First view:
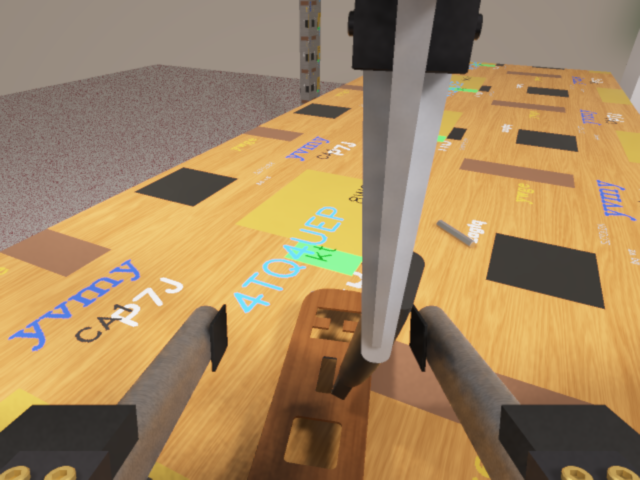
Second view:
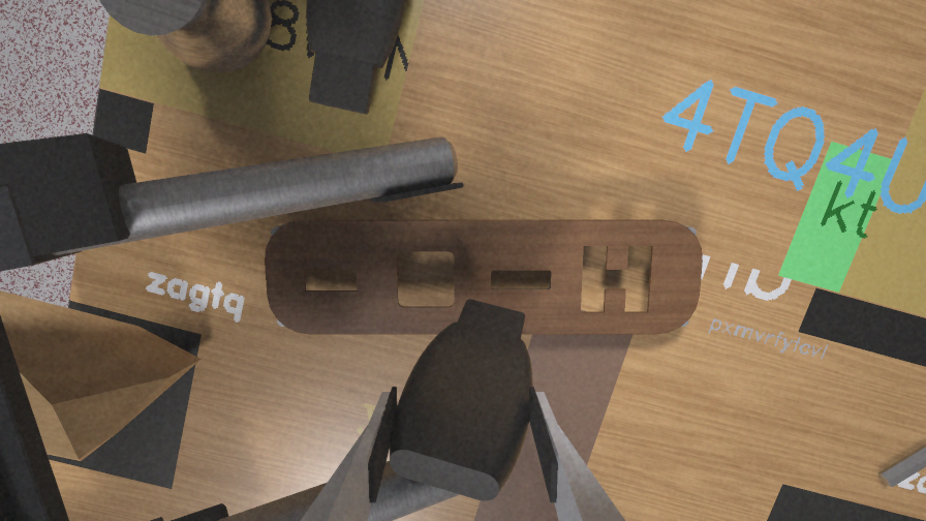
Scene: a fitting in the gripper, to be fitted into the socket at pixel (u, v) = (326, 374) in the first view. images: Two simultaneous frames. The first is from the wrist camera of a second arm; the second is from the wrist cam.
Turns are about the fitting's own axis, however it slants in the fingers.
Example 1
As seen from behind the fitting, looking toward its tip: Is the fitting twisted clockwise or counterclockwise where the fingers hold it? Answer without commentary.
Clockwise

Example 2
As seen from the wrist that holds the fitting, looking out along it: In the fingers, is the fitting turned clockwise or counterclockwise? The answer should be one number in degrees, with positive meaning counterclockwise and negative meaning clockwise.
-9

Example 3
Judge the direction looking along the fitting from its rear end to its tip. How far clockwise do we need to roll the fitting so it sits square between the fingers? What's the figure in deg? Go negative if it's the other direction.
-9

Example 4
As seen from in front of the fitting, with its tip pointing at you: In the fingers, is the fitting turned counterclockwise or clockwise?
Counterclockwise
